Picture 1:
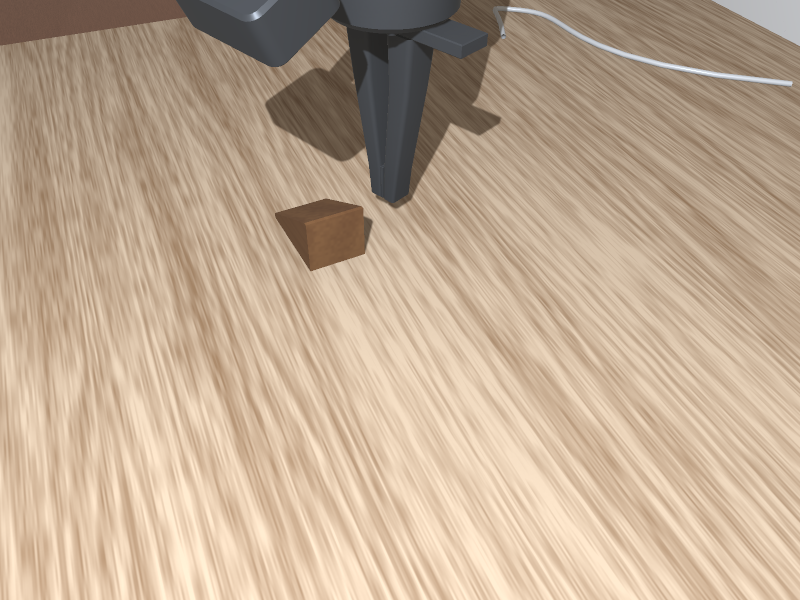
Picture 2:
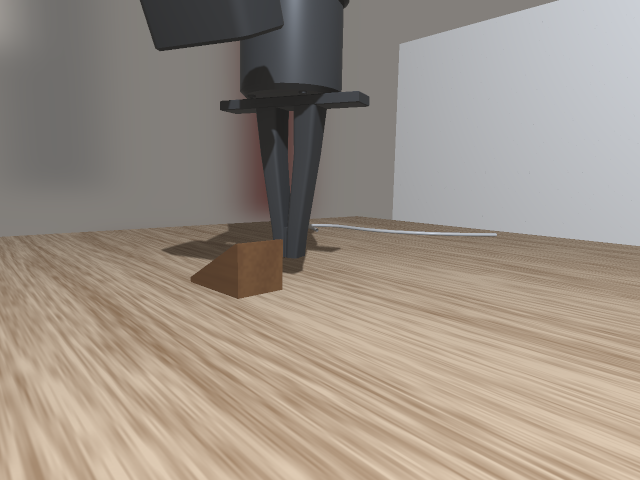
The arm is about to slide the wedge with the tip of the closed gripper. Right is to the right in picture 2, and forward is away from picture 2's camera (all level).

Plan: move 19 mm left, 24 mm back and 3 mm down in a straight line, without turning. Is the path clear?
No.
